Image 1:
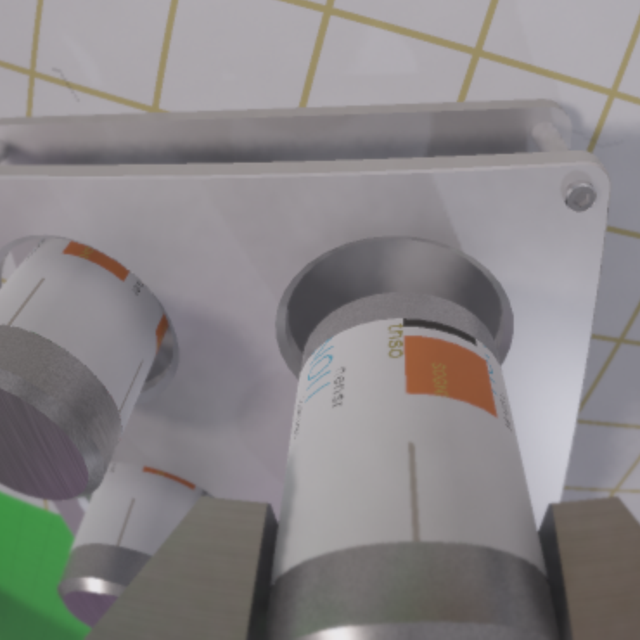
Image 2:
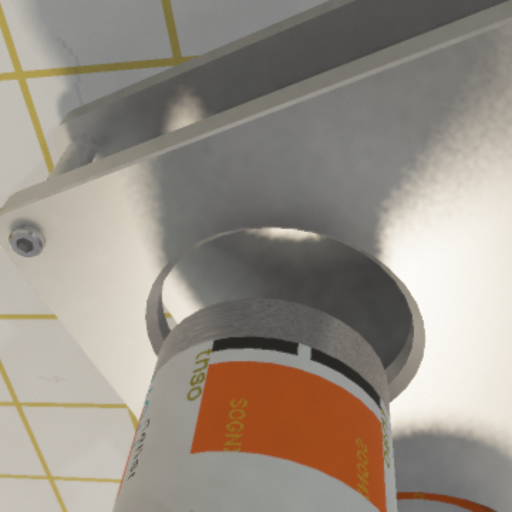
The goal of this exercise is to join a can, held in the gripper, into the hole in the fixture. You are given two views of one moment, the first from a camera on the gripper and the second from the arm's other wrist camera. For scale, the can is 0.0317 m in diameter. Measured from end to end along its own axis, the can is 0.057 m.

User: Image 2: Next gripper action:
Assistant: It's lined up and straight, so push it straight in.
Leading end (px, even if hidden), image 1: (400, 361)
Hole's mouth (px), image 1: (394, 337)
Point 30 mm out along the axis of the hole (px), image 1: (396, 470)
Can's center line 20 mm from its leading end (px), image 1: (403, 453)
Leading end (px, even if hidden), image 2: (271, 372)
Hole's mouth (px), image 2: (281, 337)
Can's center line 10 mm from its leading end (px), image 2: (264, 435)
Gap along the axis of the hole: 7.2 mm
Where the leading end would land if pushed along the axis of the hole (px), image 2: (275, 334)
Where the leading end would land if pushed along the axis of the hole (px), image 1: (399, 334)
